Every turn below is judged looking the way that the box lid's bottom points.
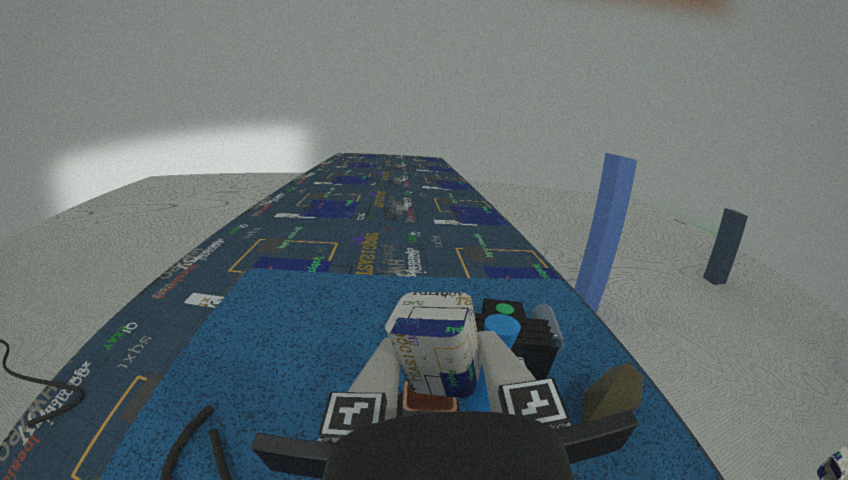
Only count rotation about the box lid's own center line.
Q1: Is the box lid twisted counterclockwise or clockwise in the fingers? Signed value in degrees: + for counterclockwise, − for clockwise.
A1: -18
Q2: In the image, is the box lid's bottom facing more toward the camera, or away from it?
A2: Away
